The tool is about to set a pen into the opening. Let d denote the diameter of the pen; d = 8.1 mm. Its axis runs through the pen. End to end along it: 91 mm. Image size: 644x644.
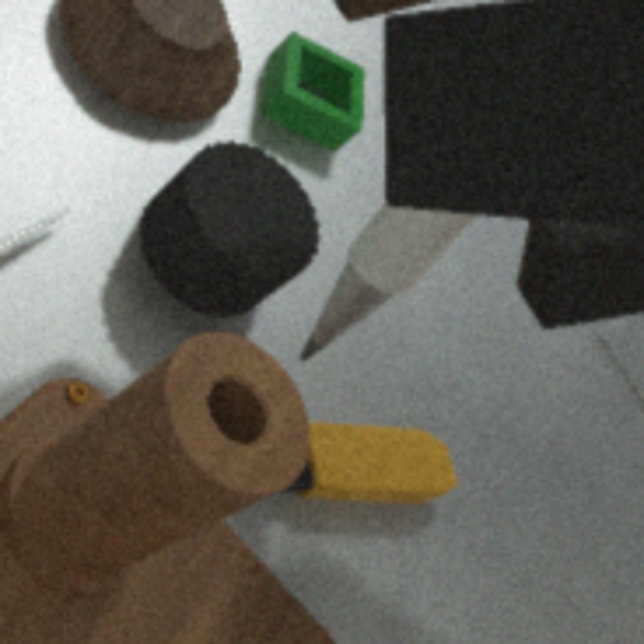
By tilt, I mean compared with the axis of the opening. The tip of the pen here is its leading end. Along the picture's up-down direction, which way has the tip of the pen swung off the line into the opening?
Downward
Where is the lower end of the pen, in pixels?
(301,359)
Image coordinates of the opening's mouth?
(239,410)
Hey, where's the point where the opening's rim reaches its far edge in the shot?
(260,396)
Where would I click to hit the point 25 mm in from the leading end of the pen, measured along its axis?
(411,230)
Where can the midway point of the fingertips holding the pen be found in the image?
(474,109)
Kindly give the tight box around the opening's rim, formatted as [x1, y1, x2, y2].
[210, 378, 267, 442]
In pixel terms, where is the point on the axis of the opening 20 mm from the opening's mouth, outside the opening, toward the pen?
(332,351)
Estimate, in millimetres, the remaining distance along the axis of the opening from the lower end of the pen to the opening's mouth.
13 mm
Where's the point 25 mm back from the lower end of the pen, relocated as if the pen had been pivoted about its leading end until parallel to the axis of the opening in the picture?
(439,271)
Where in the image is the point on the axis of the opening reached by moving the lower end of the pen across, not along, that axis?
(298,372)
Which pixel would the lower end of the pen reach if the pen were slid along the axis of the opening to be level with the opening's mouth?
(242,397)
